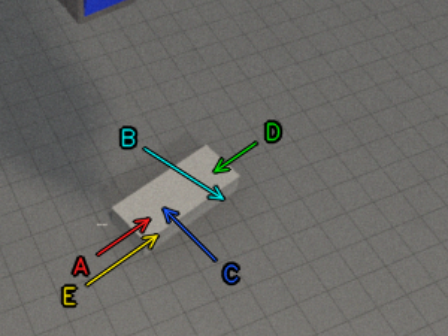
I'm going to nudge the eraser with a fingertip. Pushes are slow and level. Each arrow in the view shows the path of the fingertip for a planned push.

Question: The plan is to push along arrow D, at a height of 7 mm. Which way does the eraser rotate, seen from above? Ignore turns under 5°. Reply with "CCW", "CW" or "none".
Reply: none
